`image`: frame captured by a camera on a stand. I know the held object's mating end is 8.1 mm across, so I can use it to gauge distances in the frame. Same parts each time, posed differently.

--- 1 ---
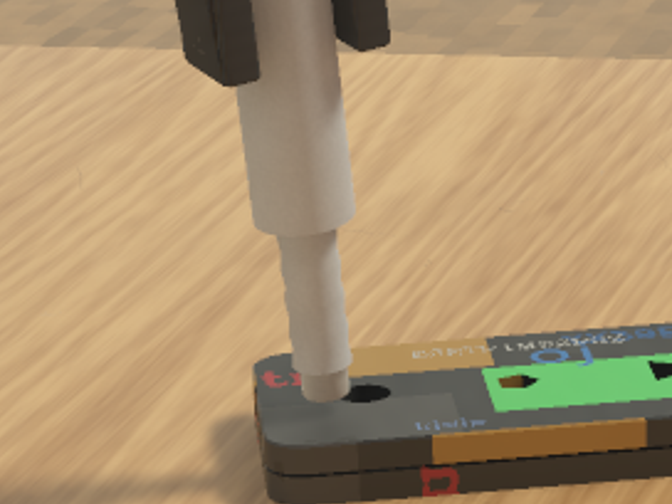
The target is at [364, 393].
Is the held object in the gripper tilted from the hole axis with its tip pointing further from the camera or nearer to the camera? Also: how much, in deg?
Further, 5°
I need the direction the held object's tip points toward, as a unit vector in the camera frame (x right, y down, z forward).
[0.11, 0.87, 0.47]

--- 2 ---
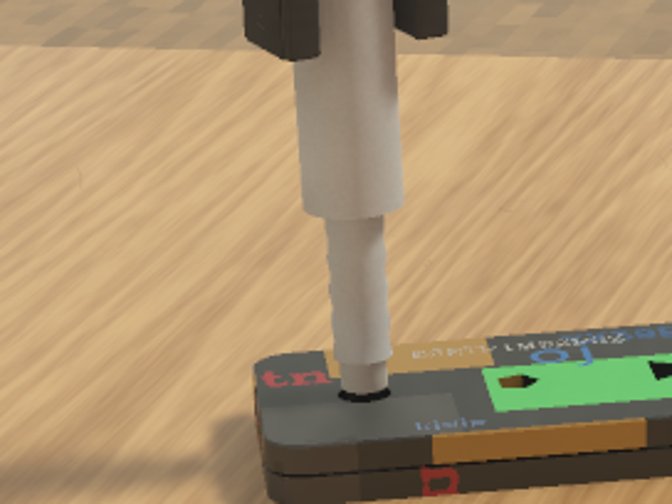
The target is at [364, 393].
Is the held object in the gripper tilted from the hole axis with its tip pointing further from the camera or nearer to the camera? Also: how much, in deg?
0°
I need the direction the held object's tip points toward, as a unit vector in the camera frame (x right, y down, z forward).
[0.06, 0.92, 0.39]

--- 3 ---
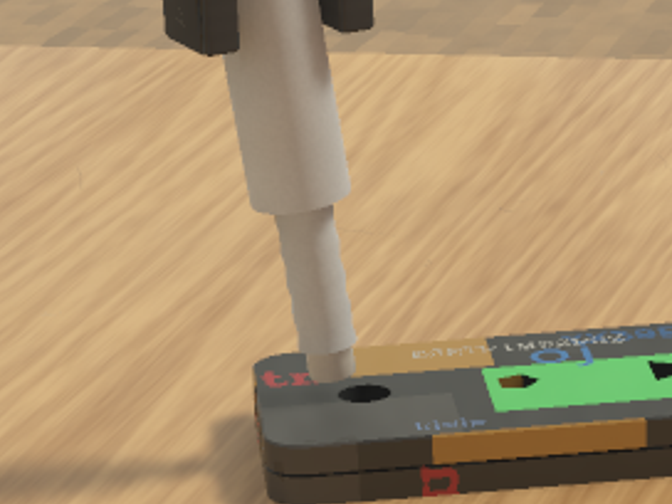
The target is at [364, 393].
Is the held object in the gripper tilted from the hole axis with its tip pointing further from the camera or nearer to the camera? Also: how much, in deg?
Further, 2°
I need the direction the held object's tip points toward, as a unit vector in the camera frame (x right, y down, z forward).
[0.17, 0.89, 0.42]

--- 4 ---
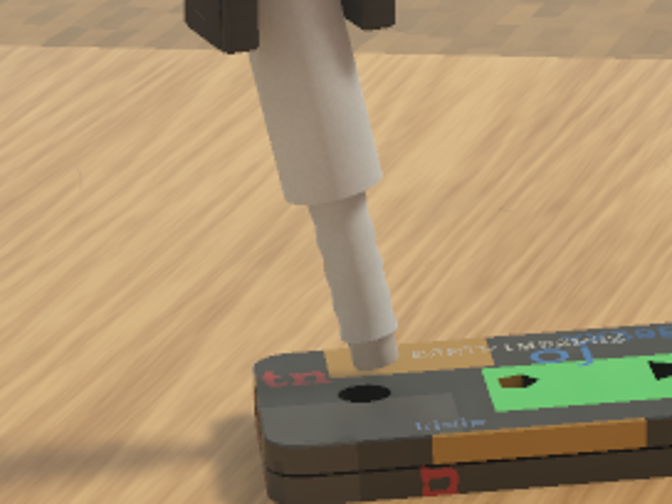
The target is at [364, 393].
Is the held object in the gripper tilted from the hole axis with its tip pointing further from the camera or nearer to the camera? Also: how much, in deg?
0°
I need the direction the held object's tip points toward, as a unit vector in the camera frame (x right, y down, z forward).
[0.23, 0.89, 0.38]

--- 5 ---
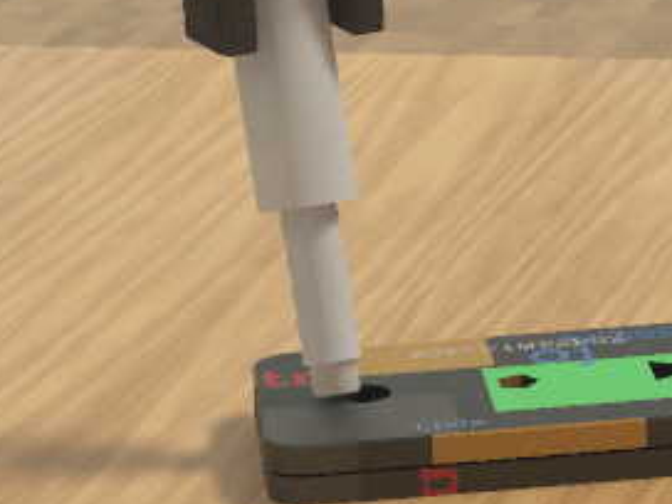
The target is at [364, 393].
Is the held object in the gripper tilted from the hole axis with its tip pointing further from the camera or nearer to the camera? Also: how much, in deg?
Nearer, 15°
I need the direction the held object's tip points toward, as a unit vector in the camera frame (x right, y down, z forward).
[0.15, 0.98, 0.14]

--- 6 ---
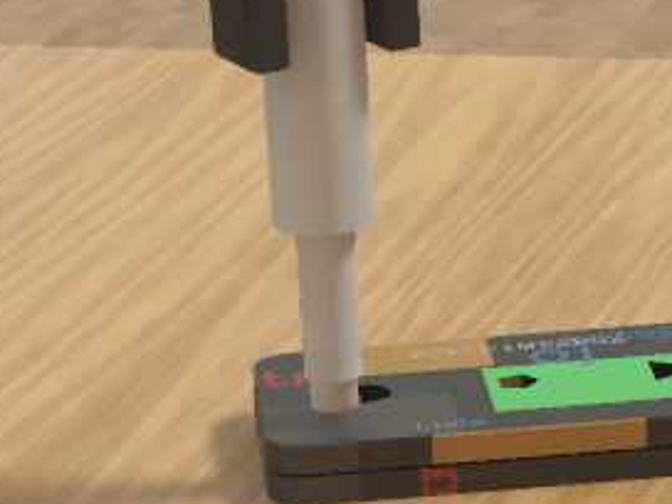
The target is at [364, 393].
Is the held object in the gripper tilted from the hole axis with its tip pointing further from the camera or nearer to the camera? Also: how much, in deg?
0°
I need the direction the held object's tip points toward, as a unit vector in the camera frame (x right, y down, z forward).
[0.06, 0.92, 0.39]
